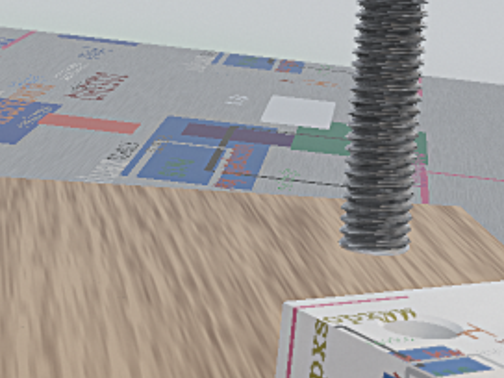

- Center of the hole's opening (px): [420, 326]
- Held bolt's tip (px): [373, 248]
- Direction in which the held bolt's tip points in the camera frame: [-0.07, 0.96, 0.27]
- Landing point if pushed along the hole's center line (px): [364, 330]
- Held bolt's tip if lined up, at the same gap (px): [431, 245]
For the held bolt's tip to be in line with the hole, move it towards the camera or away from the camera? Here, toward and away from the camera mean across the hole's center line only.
Away
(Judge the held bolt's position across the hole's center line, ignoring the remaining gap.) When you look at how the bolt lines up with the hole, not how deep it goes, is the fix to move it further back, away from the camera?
Yes
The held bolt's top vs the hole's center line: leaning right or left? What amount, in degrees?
2 deg left
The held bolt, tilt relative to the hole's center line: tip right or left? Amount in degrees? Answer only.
2 deg right
